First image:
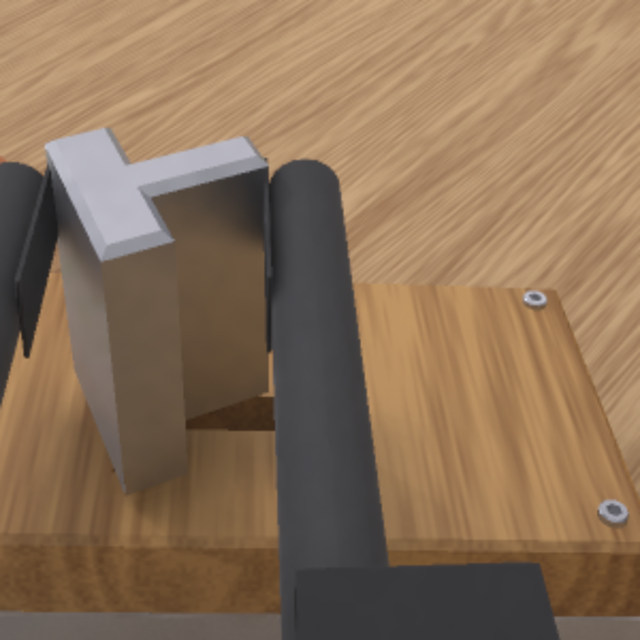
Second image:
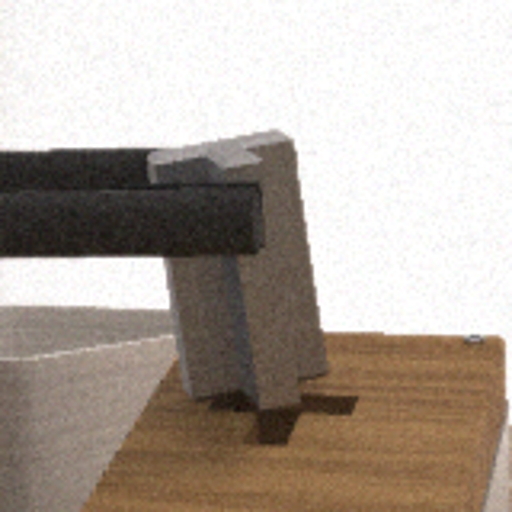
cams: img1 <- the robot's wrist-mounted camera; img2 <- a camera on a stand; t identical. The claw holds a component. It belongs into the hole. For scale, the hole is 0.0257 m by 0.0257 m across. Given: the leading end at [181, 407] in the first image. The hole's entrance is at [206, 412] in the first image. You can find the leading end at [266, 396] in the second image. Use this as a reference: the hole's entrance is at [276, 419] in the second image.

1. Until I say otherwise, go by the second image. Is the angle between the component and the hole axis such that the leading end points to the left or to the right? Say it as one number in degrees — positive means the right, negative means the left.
7
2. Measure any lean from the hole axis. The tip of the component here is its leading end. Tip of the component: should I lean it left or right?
Left.
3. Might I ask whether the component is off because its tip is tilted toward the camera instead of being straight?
Yes
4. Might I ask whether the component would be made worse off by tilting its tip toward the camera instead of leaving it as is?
Yes
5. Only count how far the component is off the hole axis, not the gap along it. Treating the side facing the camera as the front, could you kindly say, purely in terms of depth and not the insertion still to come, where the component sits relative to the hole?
Behind it
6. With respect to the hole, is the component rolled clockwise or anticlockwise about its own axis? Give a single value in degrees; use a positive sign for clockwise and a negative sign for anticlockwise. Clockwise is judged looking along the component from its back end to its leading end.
-23
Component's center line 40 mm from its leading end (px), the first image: [168, 194]
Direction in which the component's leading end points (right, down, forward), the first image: [-0.03, 0.83, 0.56]
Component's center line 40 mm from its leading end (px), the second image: [231, 173]
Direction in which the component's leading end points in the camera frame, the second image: [0.16, 0.97, 0.18]
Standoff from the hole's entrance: 2.8 mm
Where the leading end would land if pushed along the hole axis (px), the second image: [266, 411]
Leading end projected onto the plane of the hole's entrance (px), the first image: [181, 422]
